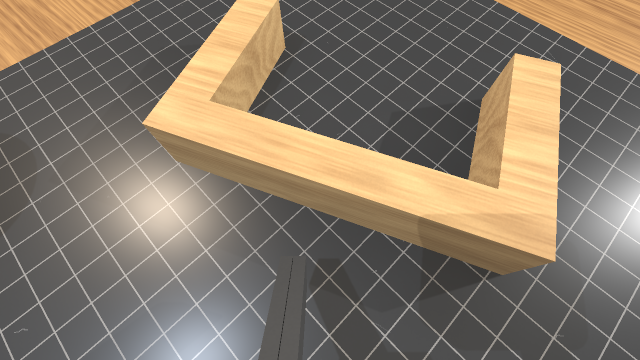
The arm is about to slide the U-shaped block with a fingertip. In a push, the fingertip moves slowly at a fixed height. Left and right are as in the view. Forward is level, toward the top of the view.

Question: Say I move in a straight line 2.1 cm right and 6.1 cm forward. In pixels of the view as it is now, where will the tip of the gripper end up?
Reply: (345, 129)

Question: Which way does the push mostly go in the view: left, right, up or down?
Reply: up

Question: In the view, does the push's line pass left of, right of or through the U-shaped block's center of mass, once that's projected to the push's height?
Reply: Through it

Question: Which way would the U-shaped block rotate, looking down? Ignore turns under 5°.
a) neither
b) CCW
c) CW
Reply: a

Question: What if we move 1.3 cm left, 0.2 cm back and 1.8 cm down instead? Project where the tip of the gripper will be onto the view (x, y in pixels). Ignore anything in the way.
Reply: (265, 284)
